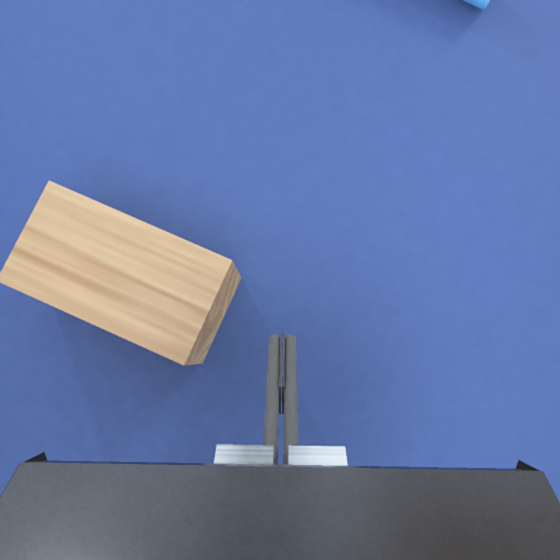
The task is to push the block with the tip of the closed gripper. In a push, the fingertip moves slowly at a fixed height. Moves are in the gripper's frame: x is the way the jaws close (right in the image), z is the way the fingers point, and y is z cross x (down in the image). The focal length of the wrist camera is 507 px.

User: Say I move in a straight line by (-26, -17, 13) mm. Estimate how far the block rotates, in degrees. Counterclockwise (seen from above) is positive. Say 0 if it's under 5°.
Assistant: 7

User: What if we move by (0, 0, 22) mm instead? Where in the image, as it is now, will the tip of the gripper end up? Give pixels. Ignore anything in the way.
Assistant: (282, 310)

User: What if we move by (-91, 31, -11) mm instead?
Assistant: (21, 433)
